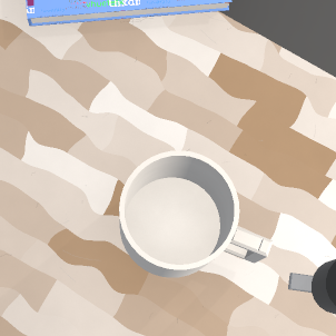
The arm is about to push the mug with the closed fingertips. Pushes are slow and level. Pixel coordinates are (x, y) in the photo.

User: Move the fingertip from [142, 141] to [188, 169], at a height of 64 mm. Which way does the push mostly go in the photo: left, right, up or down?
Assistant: right

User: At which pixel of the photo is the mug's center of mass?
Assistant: [182, 222]

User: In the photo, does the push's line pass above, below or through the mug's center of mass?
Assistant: Above it

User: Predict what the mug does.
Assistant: It slides, and turns clockwise by about 20° (seen from above).
